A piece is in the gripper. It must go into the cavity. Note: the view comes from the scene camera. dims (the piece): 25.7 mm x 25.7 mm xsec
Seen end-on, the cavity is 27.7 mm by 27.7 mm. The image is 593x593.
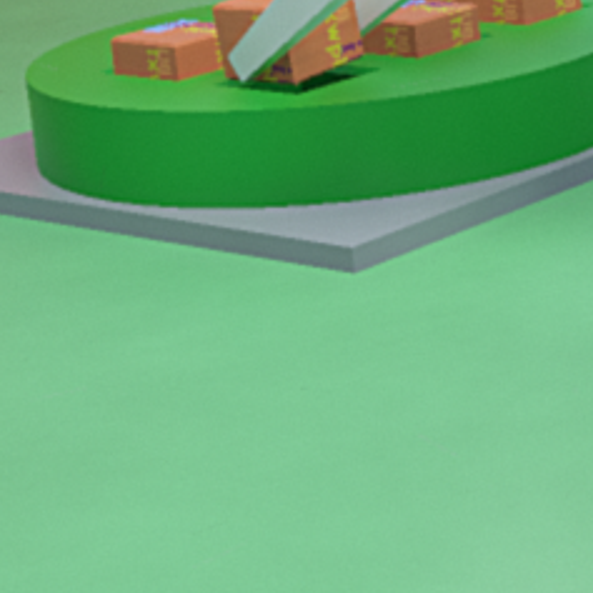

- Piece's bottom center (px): (295, 68)
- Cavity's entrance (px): (298, 76)
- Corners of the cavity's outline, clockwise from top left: (222, 84), (298, 62), (373, 69), (297, 92)
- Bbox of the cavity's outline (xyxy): [222, 62, 373, 92]
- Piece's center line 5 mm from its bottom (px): (291, 50)
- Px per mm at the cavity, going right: 3.9
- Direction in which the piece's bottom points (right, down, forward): [0.13, 0.96, 0.26]
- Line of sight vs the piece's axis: 77 degrees
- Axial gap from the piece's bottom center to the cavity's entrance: 2.5 mm
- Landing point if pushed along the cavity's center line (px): (296, 78)
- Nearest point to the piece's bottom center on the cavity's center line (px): (297, 67)

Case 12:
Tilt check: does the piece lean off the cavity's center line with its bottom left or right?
Right

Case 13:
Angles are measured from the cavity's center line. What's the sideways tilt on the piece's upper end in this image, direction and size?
Left, 4°

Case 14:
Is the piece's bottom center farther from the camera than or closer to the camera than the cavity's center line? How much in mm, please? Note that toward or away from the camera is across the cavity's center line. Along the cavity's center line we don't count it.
Can't tell exactly from this view: somewhere between 7.0 mm closer and 7.0 mm farther. I'd look again from closer, or from another side.
